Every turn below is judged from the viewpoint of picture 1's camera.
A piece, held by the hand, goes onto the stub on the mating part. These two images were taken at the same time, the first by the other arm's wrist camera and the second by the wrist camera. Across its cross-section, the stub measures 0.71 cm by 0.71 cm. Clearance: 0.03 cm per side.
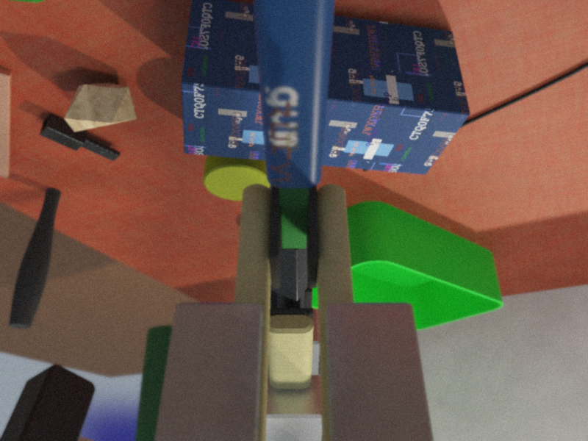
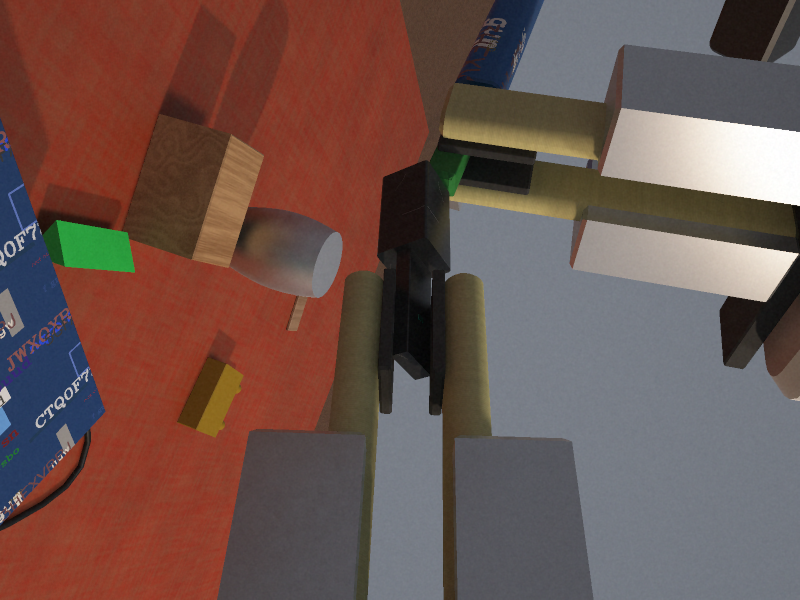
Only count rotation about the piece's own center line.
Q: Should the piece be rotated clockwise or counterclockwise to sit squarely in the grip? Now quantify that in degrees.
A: 29.1° counterclockwise
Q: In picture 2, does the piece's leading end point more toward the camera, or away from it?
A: away
